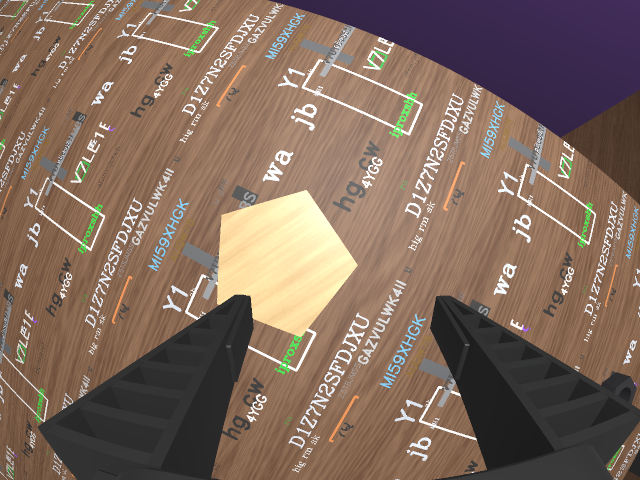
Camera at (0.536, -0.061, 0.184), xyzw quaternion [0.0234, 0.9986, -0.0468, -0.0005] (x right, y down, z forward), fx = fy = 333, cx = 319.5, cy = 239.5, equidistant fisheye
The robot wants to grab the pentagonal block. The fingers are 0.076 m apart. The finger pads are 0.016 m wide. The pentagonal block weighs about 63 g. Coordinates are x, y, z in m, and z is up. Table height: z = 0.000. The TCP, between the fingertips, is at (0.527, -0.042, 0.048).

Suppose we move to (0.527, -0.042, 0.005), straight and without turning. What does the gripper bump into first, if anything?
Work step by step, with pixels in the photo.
Path of the gripper's tip: (344, 314) to (338, 303)
Height above the table: 0.048 m to 0.005 m
After 0.010 m, a finger hits the pentagonal block at (257, 319).
Answer: The pentagonal block

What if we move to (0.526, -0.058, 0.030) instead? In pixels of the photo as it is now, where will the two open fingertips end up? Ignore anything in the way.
(259, 275) and (420, 276)

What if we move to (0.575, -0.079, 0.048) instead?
(148, 230) and (315, 231)

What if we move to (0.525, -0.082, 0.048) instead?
(253, 217) and (431, 219)

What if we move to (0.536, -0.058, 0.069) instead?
(214, 275) and (426, 277)

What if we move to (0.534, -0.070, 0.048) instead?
(231, 245) and (412, 248)

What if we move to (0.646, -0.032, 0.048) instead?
(47, 325) and (161, 344)
